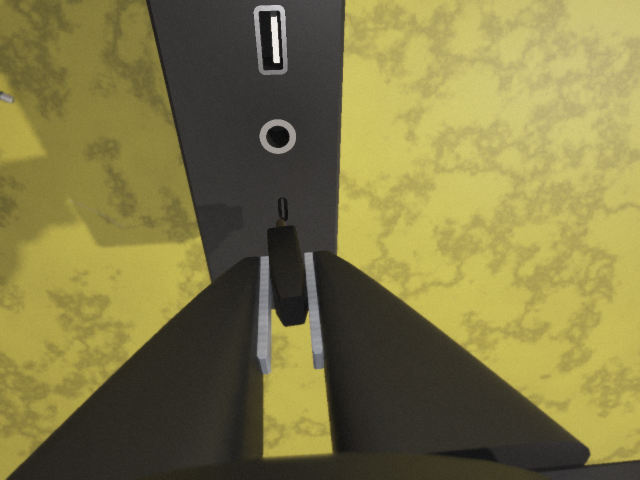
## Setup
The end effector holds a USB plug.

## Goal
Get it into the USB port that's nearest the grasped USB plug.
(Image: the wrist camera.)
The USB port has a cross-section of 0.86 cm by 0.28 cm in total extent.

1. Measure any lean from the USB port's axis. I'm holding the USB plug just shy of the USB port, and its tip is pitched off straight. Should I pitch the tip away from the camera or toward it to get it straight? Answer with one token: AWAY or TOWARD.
TOWARD
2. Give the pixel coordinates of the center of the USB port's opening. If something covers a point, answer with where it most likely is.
(282, 209)
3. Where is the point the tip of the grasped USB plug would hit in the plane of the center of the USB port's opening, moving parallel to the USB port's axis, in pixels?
(280, 207)
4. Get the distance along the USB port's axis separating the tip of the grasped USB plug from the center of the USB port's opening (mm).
12
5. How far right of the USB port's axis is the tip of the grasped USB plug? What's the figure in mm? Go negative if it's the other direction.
-1
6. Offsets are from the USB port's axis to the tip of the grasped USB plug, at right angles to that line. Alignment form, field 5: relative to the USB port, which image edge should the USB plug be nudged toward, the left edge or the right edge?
Right edge
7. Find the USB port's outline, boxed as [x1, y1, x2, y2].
[277, 197, 288, 221]
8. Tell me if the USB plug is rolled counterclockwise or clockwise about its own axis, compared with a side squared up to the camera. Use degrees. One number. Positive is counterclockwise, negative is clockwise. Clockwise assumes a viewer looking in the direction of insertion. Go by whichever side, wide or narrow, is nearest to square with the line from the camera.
-1
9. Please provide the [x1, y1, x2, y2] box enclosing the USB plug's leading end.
[275, 218, 287, 245]
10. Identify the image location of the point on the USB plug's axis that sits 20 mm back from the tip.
(287, 275)
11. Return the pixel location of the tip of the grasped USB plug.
(281, 232)
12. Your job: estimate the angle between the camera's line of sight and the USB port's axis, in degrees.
34
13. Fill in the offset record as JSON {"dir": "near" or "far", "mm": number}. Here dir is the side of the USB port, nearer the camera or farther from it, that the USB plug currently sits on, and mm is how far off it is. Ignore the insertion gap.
{"dir": "near", "mm": 1}
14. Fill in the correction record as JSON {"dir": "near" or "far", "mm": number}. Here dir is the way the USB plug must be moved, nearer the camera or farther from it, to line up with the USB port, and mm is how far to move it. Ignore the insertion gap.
{"dir": "far", "mm": 1}
